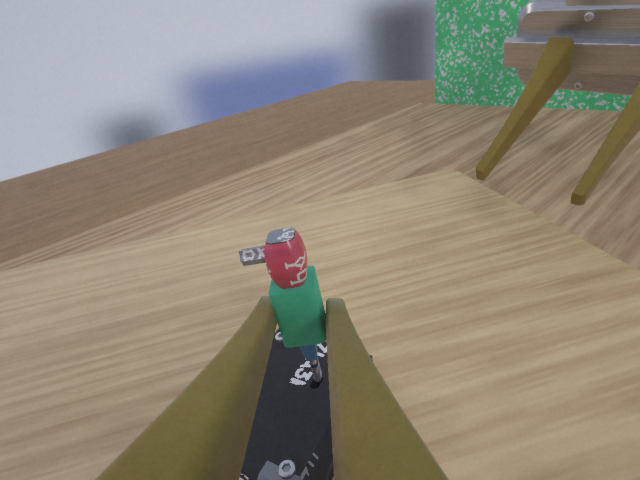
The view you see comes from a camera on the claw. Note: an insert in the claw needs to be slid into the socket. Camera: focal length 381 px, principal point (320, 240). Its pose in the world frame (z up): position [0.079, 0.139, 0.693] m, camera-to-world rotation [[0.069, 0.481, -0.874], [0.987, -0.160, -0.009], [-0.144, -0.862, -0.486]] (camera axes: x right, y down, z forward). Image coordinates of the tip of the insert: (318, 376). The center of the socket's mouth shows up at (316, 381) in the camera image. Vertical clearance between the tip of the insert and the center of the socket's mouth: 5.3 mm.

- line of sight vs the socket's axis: 41°
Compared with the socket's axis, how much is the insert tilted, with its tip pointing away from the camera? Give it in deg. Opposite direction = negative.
-2
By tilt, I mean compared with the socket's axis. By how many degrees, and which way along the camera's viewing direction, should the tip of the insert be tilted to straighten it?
2° away from the camera
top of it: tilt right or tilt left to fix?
right
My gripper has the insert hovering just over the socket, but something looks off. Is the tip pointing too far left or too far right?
Too far right.
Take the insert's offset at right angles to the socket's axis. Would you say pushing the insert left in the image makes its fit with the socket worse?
No
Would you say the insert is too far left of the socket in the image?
No
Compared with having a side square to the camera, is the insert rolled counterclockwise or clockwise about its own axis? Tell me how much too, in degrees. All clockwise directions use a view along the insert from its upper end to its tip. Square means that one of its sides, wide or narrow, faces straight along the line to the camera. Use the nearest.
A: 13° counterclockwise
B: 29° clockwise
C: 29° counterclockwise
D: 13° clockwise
D
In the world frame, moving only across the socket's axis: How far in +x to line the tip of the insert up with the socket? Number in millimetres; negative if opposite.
-2.4
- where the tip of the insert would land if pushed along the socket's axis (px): (320, 387)
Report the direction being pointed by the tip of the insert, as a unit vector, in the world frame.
[0.03, 0.04, -1.00]
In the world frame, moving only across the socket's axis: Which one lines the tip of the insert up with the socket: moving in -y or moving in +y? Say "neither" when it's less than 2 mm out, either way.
neither
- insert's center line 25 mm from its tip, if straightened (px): (305, 317)
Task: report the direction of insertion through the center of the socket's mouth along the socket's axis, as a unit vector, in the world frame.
[0.00, 0.00, -1.00]
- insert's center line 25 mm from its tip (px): (302, 316)
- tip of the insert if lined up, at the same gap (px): (314, 370)
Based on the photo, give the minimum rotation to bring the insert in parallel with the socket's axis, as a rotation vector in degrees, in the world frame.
[-2, 2, 0]
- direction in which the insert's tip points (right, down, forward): [0.19, 0.87, 0.46]
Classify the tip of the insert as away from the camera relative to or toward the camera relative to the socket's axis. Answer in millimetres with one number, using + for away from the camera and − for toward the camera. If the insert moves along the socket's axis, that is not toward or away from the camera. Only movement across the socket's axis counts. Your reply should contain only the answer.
-2.5
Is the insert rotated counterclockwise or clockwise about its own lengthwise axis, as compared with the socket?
counterclockwise
